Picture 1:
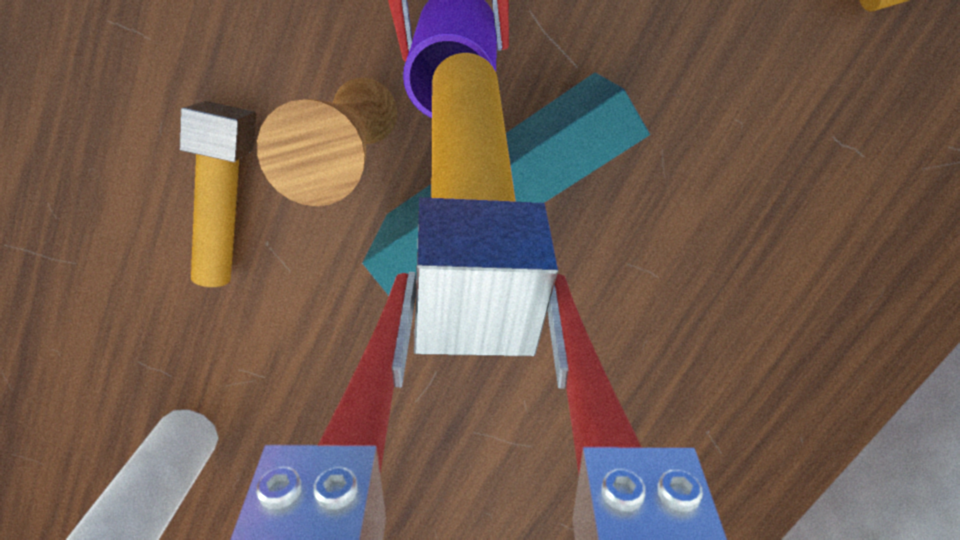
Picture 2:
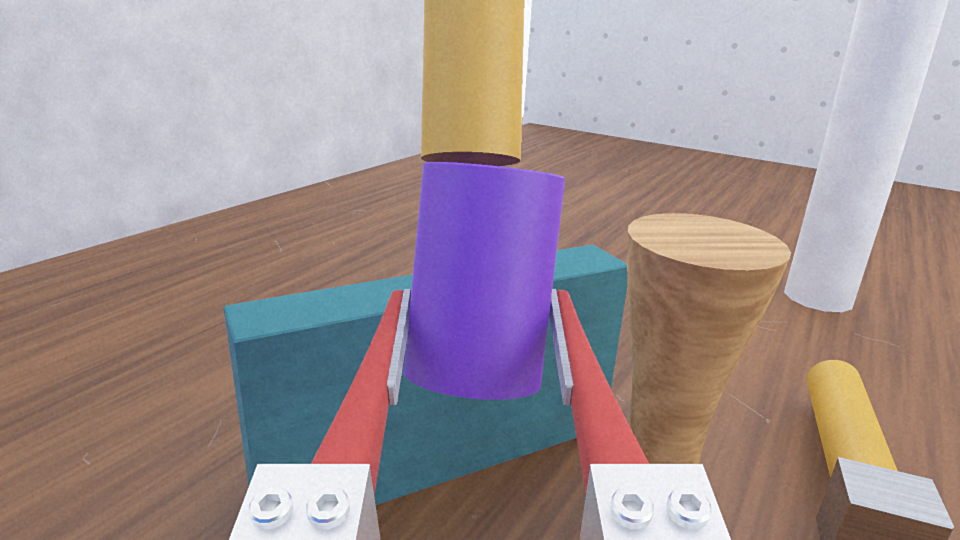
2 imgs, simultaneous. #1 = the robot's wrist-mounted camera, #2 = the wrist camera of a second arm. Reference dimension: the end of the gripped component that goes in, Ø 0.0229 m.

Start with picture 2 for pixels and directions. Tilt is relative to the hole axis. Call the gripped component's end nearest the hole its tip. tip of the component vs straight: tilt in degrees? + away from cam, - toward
-4.3°
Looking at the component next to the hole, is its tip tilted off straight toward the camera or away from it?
Its tip is tilted off toward the camera.
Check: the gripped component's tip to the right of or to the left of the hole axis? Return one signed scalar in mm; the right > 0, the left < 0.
-5.6
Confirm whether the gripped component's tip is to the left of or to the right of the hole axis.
left
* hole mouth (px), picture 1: (449, 80)
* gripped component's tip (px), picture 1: (465, 84)
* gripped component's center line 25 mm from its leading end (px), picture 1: (467, 123)
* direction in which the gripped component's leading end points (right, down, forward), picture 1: [-0.05, -0.71, 0.70]
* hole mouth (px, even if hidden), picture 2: (494, 170)
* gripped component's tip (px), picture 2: (470, 159)
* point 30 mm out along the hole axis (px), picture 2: (508, 35)
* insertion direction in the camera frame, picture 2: [-0.10, 0.99, 0.10]
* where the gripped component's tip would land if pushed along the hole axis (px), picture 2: (469, 168)
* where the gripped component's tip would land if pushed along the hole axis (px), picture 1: (465, 81)
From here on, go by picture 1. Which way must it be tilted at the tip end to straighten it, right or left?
right
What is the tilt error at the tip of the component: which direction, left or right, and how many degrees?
Left, 5.5°
